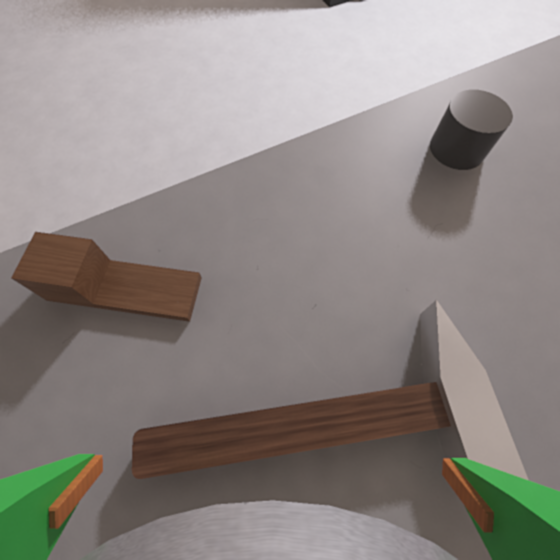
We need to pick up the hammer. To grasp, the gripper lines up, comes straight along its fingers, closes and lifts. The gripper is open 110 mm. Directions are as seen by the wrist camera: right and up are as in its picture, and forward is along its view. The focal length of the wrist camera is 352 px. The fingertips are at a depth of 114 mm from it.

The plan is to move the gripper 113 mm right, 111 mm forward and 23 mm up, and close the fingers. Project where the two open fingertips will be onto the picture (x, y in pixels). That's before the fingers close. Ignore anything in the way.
(366, 335) and (537, 338)

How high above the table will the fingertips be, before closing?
23 mm

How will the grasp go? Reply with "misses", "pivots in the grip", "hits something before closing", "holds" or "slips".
pivots in the grip
